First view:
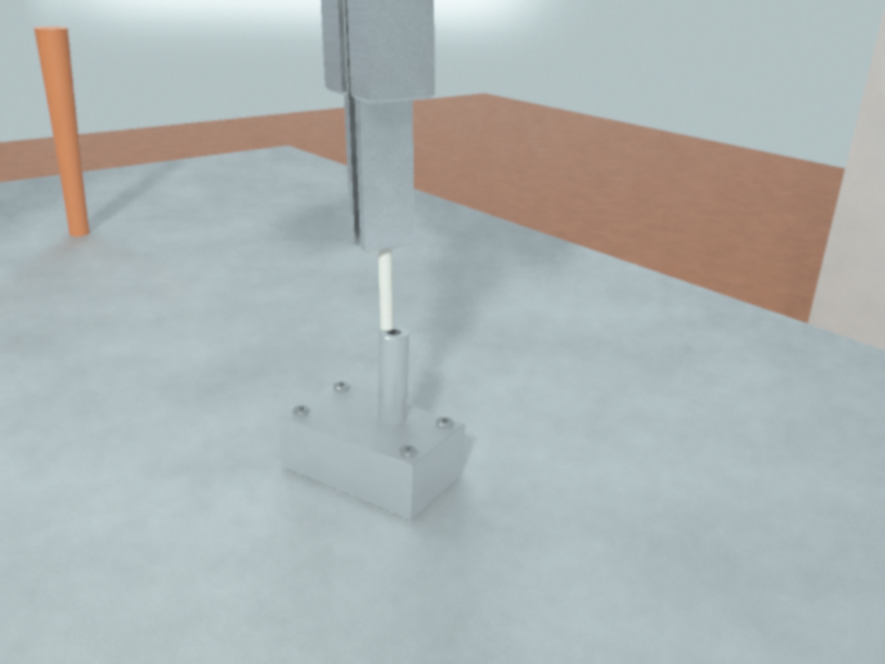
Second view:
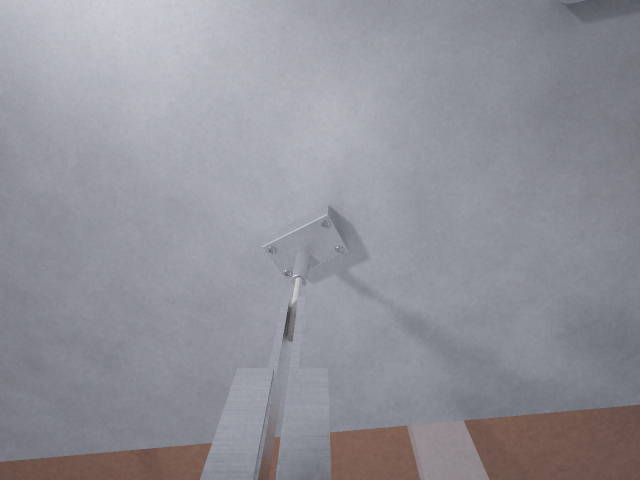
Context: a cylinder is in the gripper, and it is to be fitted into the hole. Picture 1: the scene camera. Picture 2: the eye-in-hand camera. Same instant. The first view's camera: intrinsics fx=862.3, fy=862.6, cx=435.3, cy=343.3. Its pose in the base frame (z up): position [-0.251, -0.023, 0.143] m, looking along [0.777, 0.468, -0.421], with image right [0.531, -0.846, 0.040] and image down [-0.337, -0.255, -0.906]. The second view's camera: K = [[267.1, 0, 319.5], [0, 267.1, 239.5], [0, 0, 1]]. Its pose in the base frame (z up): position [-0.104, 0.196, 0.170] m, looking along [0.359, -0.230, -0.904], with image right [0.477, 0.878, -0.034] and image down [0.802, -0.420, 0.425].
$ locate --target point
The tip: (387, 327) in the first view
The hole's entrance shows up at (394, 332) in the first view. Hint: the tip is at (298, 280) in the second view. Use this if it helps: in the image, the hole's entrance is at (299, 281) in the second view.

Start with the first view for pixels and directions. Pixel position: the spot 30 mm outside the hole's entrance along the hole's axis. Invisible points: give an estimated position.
(395, 250)
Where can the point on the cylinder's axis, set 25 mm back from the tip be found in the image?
(385, 258)
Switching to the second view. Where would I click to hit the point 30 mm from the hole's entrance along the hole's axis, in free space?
(293, 311)
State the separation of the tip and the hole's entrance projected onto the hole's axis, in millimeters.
2.1 mm
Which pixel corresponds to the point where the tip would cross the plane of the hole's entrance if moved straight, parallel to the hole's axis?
(299, 278)
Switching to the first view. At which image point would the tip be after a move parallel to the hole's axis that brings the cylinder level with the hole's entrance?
(386, 333)
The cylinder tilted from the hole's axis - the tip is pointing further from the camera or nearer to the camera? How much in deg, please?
nearer, 1°
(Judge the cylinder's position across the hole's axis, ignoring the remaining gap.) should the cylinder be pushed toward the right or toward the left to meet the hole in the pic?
toward the right
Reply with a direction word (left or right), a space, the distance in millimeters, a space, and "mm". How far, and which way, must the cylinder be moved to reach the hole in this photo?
right 2.5 mm
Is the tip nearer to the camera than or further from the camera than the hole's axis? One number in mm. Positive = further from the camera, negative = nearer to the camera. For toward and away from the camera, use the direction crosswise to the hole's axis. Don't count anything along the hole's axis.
-0.9
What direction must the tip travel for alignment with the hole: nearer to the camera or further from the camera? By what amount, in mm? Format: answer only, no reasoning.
further, 0.9 mm
